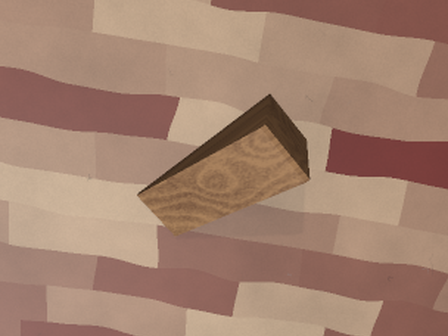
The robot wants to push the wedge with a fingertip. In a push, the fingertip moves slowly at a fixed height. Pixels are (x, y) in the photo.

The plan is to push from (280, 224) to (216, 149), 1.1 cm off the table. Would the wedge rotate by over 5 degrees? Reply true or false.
true
